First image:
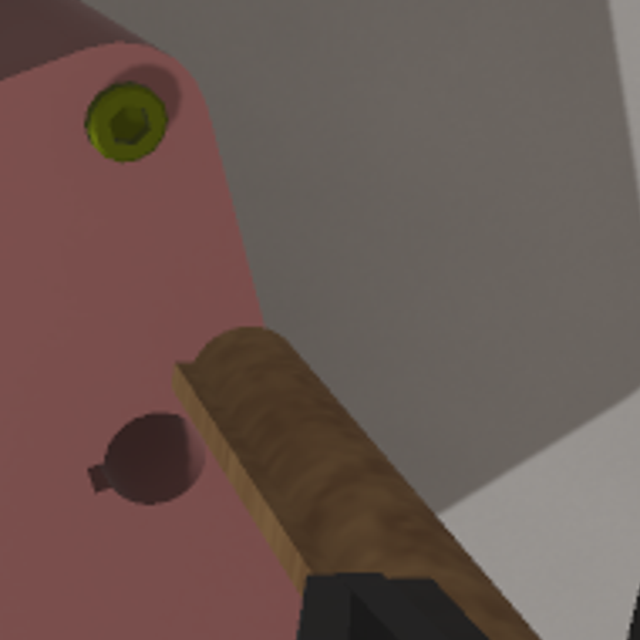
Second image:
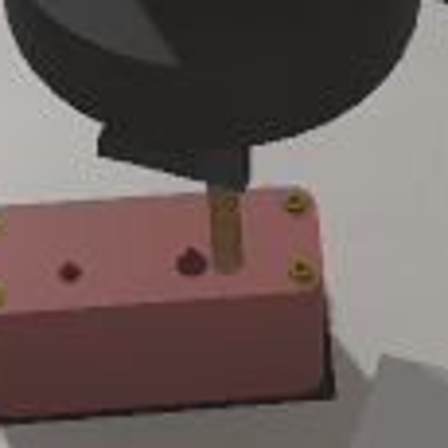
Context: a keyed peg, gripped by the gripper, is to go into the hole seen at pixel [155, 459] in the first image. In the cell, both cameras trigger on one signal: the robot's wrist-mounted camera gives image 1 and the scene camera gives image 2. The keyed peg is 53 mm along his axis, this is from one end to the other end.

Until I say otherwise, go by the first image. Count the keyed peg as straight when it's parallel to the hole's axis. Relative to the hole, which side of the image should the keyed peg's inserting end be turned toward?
Left

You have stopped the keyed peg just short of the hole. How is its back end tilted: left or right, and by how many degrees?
Left, 3°

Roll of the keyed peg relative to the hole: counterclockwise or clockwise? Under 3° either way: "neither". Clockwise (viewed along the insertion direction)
clockwise

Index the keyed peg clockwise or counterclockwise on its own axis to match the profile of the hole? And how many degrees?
counterclockwise, 21°

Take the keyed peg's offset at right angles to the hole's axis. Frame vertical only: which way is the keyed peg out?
Toward the top
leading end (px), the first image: (242, 374)
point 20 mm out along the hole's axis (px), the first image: (251, 601)
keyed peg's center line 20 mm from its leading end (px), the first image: (352, 522)
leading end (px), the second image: (227, 264)
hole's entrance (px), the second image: (192, 264)
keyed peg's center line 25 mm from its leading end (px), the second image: (223, 195)
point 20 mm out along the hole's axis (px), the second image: (188, 214)
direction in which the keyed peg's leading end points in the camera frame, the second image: [-0.06, 0.59, 0.80]
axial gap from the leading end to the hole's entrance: 7.5 mm
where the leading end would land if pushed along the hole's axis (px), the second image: (228, 282)
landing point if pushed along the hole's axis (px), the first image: (206, 334)

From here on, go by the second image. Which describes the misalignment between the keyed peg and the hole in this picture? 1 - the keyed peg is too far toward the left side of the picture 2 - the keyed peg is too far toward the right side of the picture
2

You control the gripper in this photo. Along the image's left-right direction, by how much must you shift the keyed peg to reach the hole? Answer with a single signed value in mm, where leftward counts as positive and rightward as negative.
+8.3 mm
